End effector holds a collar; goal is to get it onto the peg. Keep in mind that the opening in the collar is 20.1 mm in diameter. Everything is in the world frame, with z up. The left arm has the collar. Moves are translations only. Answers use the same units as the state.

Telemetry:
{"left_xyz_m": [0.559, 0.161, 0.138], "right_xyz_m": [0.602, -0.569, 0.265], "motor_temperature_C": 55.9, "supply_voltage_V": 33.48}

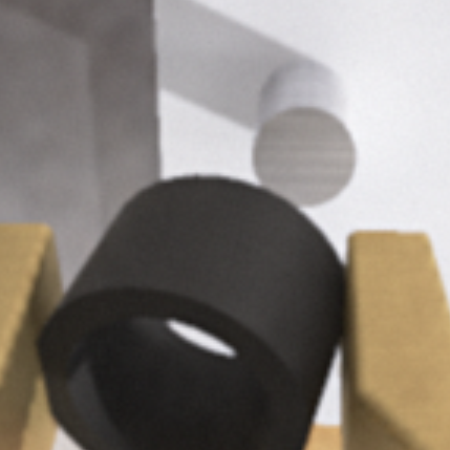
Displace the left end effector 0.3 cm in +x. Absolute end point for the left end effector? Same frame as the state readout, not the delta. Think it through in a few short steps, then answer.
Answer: Now at [0.559, 0.161, 0.138]
Move by [0.003, 0.000, 0.000]
x: 0.559 + 0.003 = 0.562
y: 0.161 + 0.000 = 0.161
z: 0.138 + 0.000 = 0.138
So: [0.562, 0.161, 0.138]
